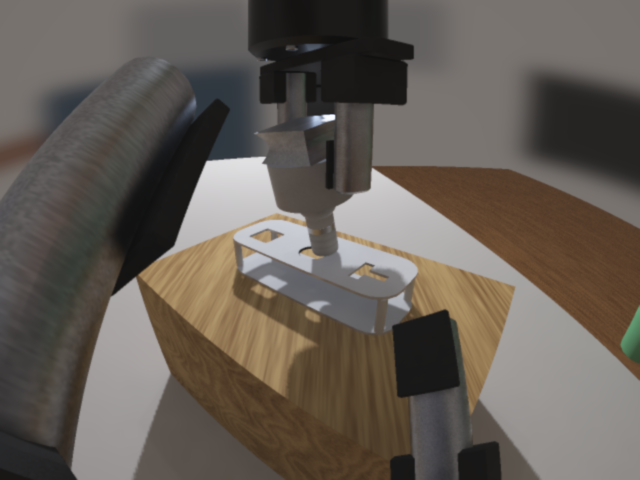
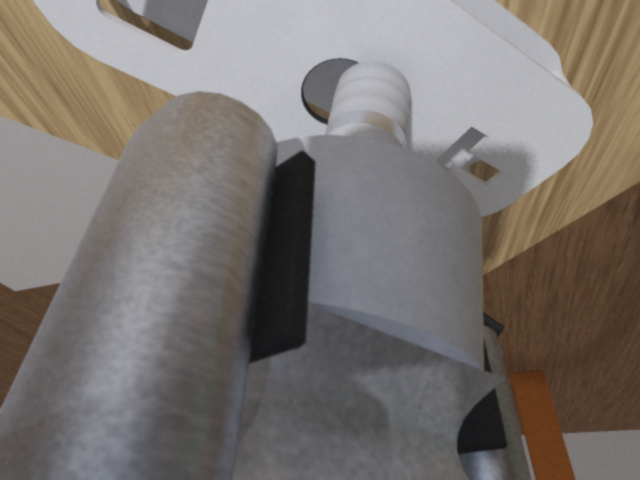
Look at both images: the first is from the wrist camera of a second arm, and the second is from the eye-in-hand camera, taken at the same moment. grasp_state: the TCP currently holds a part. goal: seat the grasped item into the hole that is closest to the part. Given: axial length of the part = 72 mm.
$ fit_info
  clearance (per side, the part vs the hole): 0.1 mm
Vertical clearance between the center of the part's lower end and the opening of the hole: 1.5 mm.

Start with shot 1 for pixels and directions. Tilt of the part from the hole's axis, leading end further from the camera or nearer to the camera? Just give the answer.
Further
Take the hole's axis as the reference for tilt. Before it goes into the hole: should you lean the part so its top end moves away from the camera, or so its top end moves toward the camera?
away
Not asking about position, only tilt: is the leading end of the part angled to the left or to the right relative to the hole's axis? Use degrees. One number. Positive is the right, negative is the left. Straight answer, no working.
10
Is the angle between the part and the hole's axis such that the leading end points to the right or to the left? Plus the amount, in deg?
Right, 10°
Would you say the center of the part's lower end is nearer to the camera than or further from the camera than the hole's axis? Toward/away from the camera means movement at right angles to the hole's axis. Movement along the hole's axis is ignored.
Further
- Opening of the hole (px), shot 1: x=312, y=252
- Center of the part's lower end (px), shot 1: x=325, y=249
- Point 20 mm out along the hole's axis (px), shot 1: x=312, y=219
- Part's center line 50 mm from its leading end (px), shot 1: x=309, y=165
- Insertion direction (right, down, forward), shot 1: [0.00, 0.91, 0.42]
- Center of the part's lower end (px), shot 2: x=373, y=92
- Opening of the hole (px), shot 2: x=339, y=94
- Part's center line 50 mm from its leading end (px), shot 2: x=333, y=318
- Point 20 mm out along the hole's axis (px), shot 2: x=339, y=158
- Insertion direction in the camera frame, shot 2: [0.02, -0.79, 0.61]
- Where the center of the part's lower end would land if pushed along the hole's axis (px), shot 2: x=373, y=87
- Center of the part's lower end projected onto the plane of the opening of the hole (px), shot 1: x=325, y=251
